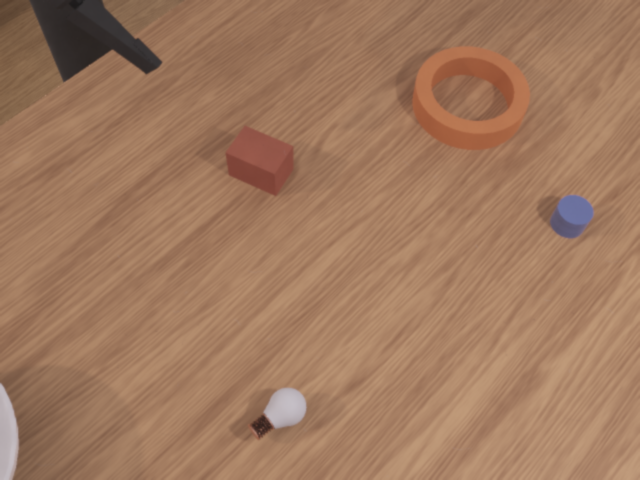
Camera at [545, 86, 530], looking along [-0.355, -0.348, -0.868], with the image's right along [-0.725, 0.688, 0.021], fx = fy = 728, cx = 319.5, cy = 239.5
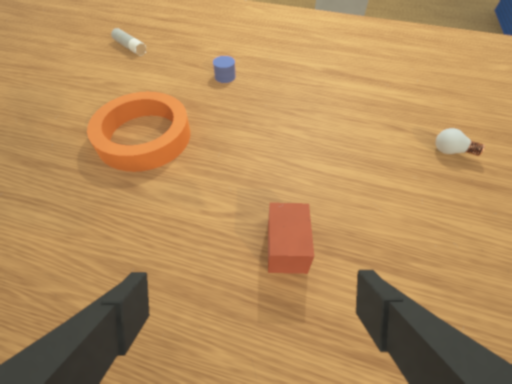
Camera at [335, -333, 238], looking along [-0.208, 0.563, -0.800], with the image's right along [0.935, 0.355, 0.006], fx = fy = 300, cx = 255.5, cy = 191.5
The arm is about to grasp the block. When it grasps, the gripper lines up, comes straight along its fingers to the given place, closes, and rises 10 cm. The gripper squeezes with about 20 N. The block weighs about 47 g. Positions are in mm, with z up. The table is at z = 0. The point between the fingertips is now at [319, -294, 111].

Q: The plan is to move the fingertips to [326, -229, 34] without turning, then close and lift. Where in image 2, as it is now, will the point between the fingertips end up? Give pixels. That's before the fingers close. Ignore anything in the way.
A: [293, 249]

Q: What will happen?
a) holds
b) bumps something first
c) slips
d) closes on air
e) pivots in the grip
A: a
